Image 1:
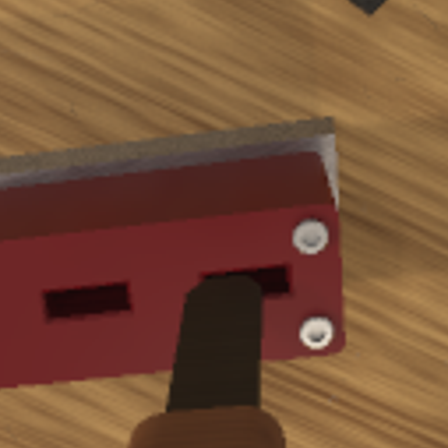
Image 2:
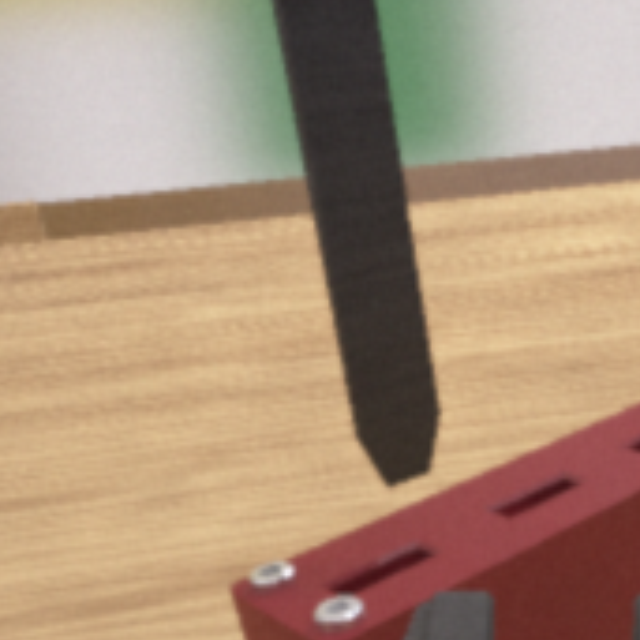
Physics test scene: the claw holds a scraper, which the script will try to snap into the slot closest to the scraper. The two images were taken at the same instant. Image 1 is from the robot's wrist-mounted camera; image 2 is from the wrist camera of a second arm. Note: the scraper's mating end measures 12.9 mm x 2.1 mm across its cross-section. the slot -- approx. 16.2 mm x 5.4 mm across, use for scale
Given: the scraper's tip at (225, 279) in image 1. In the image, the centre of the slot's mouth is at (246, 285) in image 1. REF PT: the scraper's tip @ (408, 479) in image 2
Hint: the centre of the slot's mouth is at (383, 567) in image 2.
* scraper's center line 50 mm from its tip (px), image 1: (213, 406)
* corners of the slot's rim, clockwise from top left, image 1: (202, 276), (288, 266), (290, 294), (205, 303)
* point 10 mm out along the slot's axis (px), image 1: (247, 304)
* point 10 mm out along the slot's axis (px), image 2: (369, 506)
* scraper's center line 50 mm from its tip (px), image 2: (341, 94)
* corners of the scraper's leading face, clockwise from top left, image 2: (386, 486), (426, 471), (430, 472), (390, 488)
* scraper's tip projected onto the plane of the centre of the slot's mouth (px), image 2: (427, 571)
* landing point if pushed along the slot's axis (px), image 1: (225, 253)

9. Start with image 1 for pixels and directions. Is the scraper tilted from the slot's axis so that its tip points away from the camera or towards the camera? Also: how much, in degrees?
towards, 1°

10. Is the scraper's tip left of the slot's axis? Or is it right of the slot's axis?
left

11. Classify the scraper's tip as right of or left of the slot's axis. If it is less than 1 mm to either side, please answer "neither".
left

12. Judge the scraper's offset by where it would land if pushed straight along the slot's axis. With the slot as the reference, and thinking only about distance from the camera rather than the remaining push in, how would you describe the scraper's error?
Closer to the camera than the target

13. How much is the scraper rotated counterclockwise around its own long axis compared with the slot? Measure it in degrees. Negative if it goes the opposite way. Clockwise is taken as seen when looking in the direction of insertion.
0
